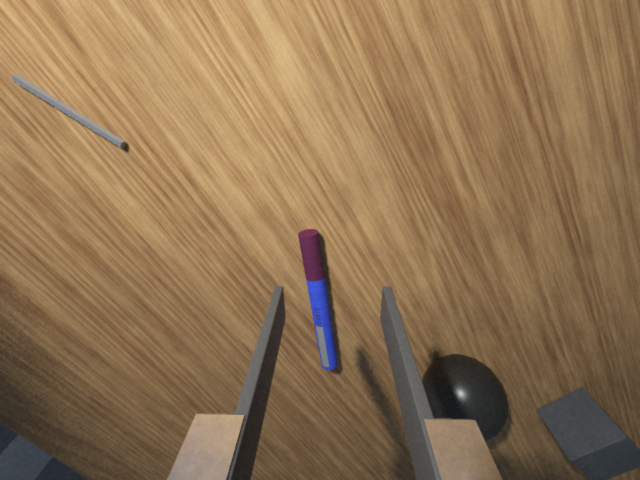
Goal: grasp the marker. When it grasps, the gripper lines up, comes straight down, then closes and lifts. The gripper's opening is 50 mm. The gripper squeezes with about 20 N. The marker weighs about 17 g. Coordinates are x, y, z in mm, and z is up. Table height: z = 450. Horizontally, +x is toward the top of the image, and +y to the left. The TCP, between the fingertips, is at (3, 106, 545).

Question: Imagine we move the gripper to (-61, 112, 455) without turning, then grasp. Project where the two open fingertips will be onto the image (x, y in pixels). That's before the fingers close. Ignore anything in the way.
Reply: (297, 300) and (353, 300)

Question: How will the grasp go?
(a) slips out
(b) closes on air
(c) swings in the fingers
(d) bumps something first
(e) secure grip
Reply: e
